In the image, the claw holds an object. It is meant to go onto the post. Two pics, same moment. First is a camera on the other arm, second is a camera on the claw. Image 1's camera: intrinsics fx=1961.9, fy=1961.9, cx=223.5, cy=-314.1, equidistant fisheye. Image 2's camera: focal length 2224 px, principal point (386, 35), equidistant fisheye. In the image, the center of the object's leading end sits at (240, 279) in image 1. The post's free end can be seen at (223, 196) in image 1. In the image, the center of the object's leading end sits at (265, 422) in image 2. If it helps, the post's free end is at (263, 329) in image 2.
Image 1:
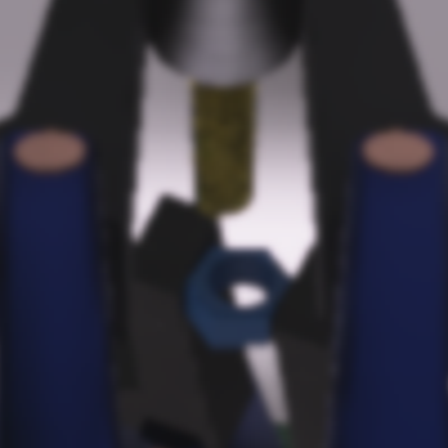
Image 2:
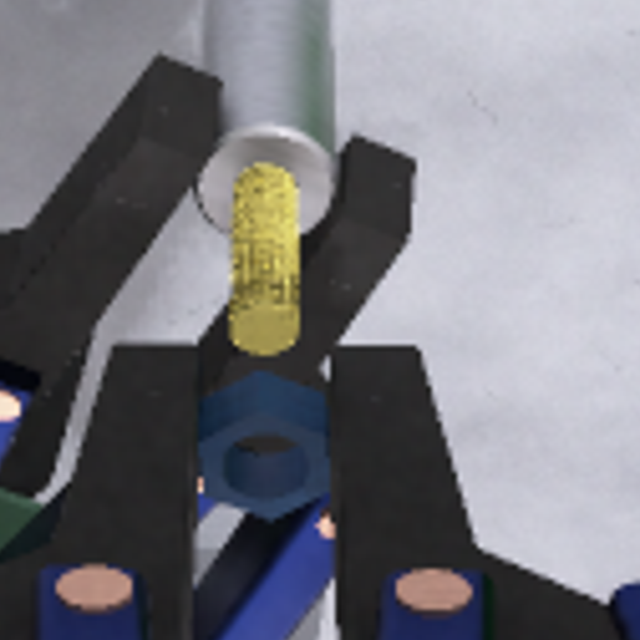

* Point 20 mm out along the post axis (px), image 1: (223, 330)
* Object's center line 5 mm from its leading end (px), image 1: (240, 310)
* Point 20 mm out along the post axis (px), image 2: (262, 493)
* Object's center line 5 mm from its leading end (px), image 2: (265, 466)
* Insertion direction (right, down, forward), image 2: [-0.04, -0.52, 0.85]
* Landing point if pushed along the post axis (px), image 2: (266, 289)
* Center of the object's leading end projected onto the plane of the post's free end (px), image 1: (241, 165)
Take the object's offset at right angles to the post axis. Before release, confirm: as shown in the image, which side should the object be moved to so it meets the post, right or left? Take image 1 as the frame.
Left
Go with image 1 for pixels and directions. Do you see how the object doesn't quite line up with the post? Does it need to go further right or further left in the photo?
It needs to go further left.
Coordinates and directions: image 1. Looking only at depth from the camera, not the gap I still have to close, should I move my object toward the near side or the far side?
Toward the near side.
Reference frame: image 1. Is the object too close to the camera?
No.
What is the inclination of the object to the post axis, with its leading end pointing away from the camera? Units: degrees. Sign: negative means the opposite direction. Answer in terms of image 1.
0
